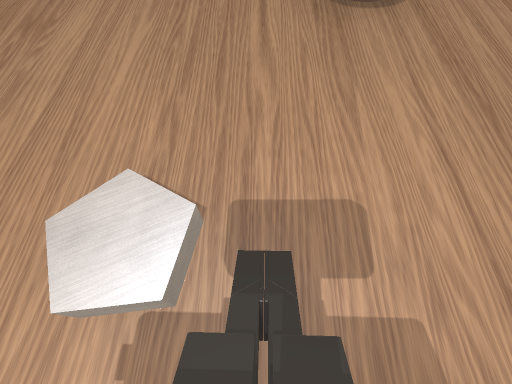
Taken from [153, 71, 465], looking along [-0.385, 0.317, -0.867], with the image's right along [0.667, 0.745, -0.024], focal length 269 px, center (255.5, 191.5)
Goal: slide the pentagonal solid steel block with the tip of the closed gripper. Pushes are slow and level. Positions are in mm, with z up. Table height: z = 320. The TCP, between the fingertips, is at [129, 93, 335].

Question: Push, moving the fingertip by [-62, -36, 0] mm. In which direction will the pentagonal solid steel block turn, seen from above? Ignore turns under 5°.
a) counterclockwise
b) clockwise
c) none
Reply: a

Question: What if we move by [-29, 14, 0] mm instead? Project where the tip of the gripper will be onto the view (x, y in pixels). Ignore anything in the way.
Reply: [246, 211]

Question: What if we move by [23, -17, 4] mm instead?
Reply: [271, 335]

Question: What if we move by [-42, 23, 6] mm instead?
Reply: [242, 179]

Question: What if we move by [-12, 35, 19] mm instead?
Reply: [300, 190]

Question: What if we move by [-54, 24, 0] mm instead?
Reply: [232, 171]
